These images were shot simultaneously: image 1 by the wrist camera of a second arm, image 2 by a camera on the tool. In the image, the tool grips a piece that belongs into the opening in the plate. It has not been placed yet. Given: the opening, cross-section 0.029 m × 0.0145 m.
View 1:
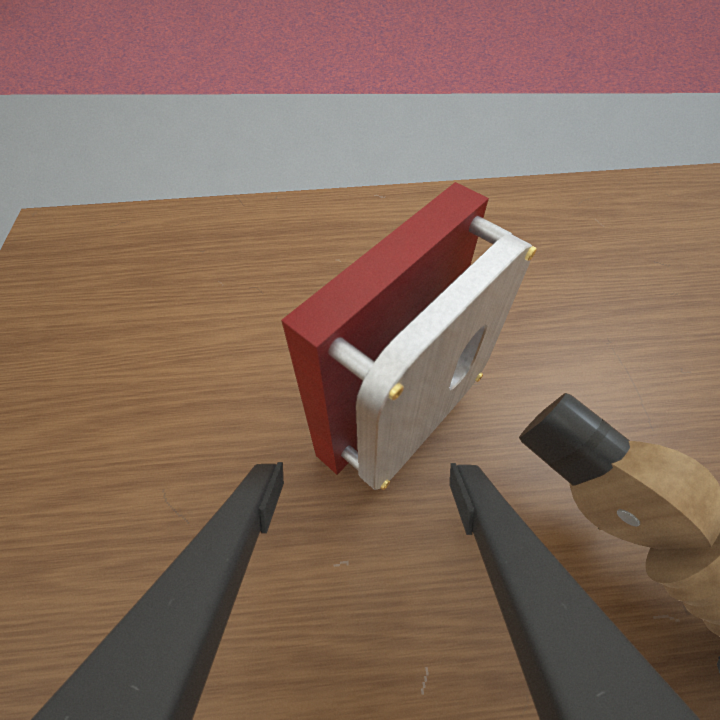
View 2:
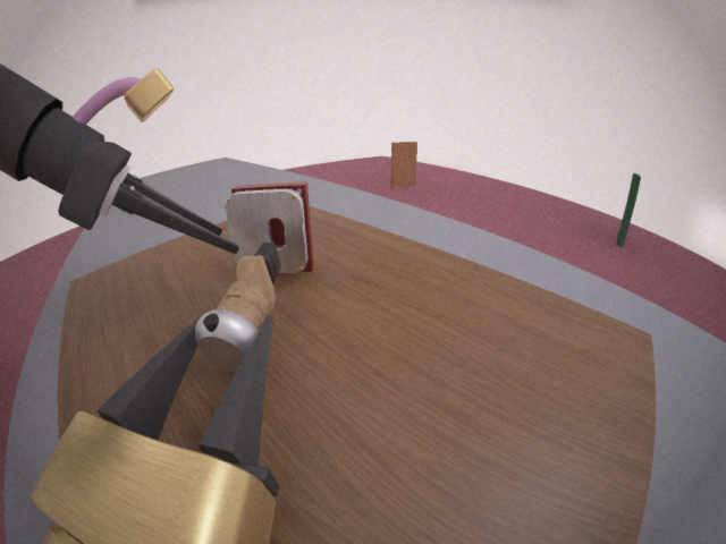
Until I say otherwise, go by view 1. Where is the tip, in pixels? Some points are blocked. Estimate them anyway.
[540, 416]

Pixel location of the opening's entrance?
[467, 359]

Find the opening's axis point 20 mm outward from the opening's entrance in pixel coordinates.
[522, 395]

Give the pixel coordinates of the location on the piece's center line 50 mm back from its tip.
[687, 536]

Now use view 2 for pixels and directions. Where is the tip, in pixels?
[270, 256]

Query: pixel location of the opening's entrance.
[276, 234]

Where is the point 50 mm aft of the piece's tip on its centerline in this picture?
[249, 298]

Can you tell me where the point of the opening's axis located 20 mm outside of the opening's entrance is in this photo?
[269, 243]

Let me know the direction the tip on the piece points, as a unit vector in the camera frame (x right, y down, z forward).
[0.05, -0.59, 0.81]

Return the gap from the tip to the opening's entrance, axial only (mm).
27.8 mm

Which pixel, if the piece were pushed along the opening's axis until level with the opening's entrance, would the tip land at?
[279, 241]

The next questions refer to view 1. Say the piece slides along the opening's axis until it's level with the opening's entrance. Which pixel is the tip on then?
[467, 367]

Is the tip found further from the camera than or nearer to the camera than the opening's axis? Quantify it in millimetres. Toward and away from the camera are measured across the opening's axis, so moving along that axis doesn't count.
further, 7.3 mm

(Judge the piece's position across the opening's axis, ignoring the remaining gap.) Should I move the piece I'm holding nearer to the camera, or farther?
I should move it nearer.

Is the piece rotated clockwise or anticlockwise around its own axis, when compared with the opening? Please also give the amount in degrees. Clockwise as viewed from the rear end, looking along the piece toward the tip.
anticlockwise, 5°

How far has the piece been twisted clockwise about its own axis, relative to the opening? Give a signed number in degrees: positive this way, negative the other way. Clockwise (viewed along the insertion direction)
-5

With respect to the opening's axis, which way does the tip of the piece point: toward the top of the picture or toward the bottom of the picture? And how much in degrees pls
up, 6°

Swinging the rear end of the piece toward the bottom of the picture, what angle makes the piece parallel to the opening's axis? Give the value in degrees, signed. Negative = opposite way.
-6

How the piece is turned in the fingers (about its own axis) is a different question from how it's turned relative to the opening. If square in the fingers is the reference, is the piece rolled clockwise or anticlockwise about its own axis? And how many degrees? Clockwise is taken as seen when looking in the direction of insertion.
anticlockwise, 5°

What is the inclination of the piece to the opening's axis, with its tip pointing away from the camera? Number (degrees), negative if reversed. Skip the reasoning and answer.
-5

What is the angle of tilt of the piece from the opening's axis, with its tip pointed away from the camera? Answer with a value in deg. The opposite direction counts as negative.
-5

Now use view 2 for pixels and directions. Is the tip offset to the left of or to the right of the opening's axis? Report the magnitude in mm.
right, 2.2 mm

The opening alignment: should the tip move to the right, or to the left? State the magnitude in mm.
left, 2.2 mm
